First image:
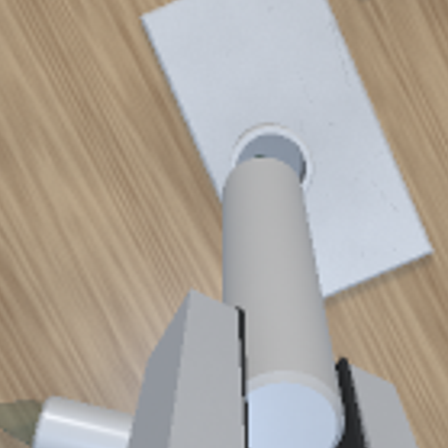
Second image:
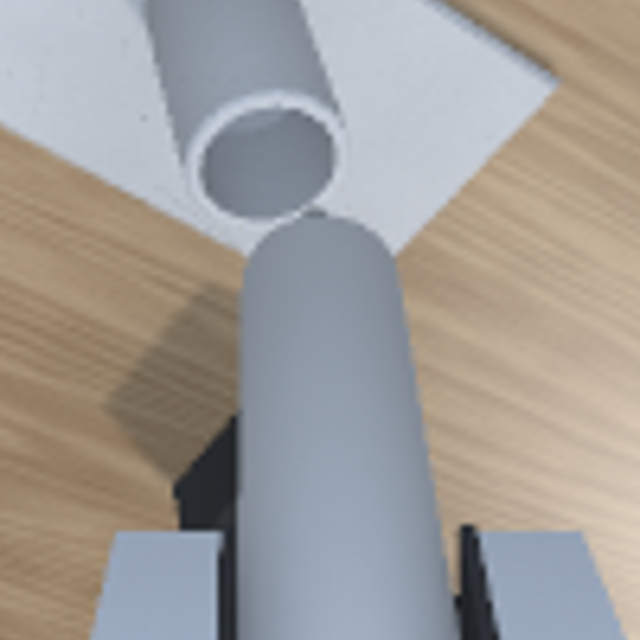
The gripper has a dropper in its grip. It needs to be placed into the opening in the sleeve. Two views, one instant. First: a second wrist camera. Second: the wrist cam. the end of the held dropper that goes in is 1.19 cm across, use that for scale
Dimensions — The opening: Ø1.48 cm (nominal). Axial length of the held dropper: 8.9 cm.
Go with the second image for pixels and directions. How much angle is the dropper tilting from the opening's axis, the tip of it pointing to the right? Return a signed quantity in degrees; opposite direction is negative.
5
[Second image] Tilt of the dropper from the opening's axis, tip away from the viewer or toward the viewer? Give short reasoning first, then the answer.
Tip at (315, 217)
50 mm back along its center line: (333, 453)
If it were straight, that would be at (432, 576)
The difference has a component of 123.8 px toward the viewer
At about 8.31 px/mm, that's 123.8 / 8.31 = 14.9 mm
Its back end leans asin(14.9 / 50) = 17° that way, so its tip points away from the viewer
So: Away
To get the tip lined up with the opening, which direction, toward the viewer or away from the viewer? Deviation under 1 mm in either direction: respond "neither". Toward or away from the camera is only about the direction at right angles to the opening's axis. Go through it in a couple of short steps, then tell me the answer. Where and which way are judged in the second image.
Tip at (315, 217), opening at (268, 164)
Gap along the axis ≈ 8.7 mm
Pushed straight in, it lands at (299, 168)
Its miss has a component of 12.3 px away from the viewer
Scale that way ≈ 7.49 px/mm
Offset = 12.3 / 7.49 = 1.6 mm
So: Toward
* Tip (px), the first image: (259, 159)
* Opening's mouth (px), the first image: (271, 168)
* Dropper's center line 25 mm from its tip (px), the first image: (263, 210)
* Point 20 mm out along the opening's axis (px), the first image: (273, 175)
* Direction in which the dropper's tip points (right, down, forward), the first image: [0.00, -0.39, 0.92]
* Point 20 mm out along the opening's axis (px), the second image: (304, 282)
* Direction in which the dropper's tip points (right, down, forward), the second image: [0.00, -0.39, 0.92]
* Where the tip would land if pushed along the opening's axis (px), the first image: (259, 157)
